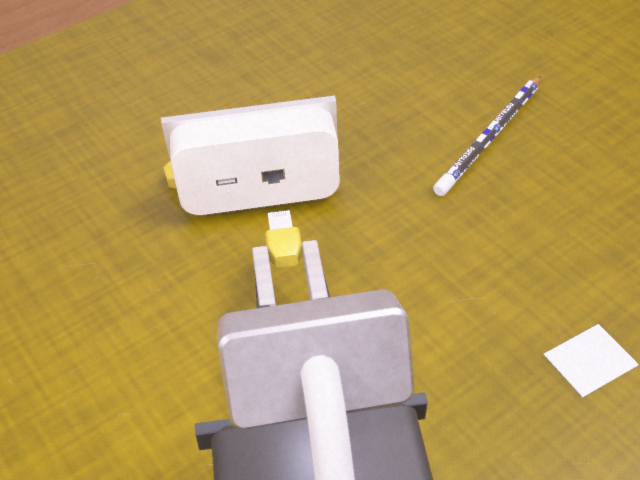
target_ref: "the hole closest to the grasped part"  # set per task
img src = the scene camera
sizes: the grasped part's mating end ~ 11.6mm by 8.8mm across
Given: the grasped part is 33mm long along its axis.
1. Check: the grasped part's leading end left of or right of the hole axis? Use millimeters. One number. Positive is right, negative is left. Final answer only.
-0.5
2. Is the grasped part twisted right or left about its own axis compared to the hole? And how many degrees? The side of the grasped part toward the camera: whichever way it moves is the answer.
right, 2°
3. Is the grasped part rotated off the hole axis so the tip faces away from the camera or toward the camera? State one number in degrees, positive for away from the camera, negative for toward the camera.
-1
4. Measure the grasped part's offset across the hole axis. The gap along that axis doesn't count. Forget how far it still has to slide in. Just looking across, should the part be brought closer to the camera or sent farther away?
farther away
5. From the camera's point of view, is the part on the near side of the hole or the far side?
The near side.
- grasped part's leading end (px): [278, 215]
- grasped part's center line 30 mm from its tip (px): [286, 257]
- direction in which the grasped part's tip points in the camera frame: [-0.16, -0.74, 0.65]
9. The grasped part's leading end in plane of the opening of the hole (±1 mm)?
no
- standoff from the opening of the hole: 37.4 mm
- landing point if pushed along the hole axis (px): [271, 168]
